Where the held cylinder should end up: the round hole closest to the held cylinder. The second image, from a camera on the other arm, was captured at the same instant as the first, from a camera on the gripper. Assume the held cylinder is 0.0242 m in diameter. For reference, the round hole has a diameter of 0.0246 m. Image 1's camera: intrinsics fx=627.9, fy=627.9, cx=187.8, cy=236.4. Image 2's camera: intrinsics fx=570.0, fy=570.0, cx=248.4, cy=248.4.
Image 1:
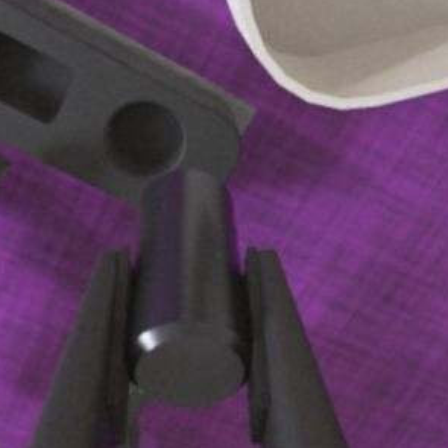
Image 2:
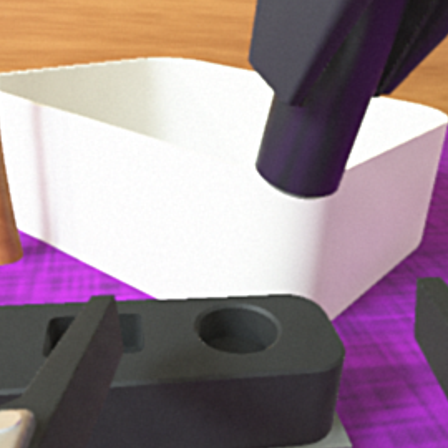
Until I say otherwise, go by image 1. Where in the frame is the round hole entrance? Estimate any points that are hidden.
(144, 140)

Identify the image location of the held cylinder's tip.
(185, 205)

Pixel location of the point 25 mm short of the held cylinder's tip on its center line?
(187, 269)

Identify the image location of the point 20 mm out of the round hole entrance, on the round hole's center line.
(140, 159)

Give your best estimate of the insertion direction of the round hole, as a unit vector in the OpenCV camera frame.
[0.00, -0.42, 0.91]

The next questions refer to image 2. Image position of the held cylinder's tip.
(294, 179)

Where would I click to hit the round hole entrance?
(237, 326)

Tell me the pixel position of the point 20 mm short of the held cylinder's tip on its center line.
(316, 112)

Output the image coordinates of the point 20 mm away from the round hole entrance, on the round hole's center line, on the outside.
(242, 268)

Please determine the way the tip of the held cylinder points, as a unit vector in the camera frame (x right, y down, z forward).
[-0.23, 0.78, 0.58]

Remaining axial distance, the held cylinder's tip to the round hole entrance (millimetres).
46.0 mm

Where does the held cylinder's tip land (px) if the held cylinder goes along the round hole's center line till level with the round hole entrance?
(279, 319)

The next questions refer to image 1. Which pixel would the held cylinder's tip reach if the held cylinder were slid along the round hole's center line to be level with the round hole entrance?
(186, 152)

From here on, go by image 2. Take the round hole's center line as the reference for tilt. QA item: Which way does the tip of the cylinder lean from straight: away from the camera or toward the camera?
The tip leans 9.2° away from the camera.

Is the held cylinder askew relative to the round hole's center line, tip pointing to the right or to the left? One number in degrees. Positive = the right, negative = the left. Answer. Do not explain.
-9.8

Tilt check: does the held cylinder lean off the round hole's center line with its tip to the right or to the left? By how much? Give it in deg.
left, 9.8 deg

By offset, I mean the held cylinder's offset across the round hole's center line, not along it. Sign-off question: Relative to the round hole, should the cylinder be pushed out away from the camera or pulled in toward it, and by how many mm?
In toward the camera, 6.3 mm

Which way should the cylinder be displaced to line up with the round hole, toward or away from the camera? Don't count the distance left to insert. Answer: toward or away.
toward

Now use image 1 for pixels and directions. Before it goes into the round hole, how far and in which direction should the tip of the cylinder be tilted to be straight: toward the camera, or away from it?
13.1° away from the camera
